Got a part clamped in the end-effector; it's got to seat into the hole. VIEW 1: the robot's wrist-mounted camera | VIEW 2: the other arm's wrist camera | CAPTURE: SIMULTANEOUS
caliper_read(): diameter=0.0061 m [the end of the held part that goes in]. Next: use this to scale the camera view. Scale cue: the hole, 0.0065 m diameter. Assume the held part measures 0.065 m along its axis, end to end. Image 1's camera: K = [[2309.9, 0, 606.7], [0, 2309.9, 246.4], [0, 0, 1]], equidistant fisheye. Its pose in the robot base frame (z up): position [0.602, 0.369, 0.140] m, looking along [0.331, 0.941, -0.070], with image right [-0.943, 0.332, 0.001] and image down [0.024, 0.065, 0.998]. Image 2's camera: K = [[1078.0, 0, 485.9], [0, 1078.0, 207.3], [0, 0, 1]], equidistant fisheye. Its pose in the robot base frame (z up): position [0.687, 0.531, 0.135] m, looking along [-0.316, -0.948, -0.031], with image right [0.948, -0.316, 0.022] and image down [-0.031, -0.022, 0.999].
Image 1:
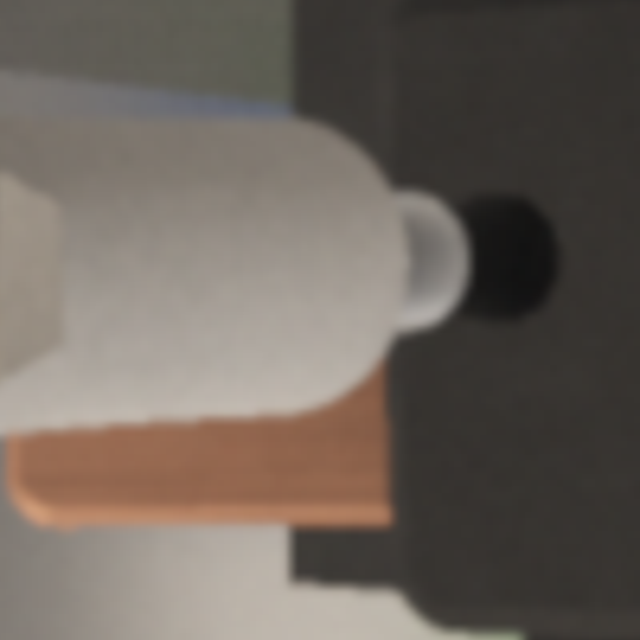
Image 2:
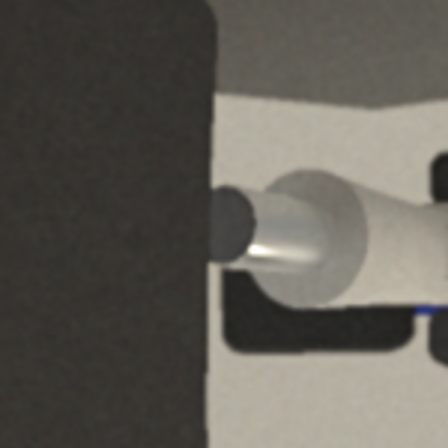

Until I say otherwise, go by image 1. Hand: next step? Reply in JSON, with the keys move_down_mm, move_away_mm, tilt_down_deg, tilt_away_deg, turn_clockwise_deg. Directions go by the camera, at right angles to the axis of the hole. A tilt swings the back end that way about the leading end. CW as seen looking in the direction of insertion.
{"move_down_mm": 0.0, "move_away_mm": 0.0, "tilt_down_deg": 0, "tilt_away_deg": 0, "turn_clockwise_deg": 0}
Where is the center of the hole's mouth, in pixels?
(497, 257)
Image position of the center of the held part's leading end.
(407, 260)
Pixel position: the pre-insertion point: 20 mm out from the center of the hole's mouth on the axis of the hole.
(315, 263)
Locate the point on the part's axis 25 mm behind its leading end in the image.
(115, 270)
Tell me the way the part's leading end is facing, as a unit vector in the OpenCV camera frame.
[0.33, -0.01, 0.94]
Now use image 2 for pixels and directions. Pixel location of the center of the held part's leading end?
(222, 225)
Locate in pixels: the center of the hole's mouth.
(134, 211)
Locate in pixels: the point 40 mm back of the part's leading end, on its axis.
(424, 255)
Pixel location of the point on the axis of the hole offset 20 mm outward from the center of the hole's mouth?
(283, 234)
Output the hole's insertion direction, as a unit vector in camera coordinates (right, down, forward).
[-0.32, -0.10, -0.94]
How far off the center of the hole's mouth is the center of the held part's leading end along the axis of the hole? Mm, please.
10.8 mm
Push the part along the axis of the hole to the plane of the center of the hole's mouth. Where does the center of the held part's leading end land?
(134, 211)
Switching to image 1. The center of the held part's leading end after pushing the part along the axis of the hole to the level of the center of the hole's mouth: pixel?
(497, 257)
